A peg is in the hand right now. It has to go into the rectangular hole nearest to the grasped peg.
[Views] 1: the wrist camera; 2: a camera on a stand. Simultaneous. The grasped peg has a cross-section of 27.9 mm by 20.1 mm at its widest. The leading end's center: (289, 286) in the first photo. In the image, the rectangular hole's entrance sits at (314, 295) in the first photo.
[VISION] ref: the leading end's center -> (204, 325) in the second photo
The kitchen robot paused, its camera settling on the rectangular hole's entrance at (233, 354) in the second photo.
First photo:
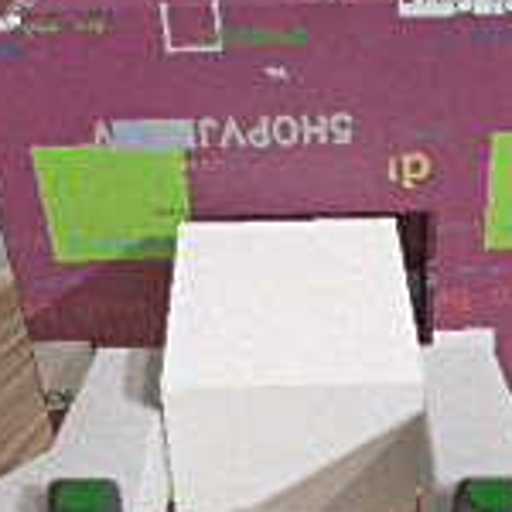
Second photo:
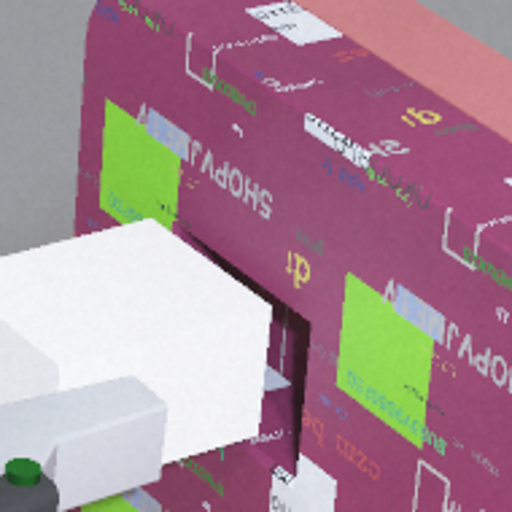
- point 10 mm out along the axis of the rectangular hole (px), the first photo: (313, 336)
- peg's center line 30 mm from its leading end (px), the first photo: (294, 430)
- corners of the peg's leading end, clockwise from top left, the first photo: (180, 224), (394, 218), (388, 342), (192, 348)
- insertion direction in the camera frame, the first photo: [-0.01, -0.63, 0.78]
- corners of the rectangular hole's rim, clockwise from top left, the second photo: (175, 229), (306, 326), (291, 481), (164, 380)
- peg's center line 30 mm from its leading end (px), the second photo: (22, 377)
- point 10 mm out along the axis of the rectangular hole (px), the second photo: (172, 369)
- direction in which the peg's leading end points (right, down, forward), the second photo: [0.80, -0.26, 0.54]
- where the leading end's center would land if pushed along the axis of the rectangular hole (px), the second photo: (222, 321)
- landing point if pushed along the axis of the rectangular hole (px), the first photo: (289, 274)
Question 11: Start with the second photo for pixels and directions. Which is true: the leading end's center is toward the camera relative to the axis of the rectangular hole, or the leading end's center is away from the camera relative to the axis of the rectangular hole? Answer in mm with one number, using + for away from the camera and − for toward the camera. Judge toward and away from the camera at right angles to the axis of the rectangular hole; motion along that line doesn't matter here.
1
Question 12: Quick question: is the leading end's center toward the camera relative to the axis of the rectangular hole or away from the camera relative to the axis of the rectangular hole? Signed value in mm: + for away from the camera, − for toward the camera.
1
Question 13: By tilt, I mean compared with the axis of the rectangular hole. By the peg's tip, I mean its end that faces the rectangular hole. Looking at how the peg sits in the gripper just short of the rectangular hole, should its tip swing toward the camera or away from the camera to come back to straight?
Its tip should swing 2° toward the camera.
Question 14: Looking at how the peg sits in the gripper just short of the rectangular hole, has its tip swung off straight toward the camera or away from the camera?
Its tip has swung 2° away from the camera.
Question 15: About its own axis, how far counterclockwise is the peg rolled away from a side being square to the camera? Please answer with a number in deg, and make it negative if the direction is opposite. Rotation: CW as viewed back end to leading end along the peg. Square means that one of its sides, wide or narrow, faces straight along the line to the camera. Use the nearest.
-36
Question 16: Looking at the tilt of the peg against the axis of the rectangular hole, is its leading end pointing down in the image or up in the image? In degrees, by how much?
up, 1°
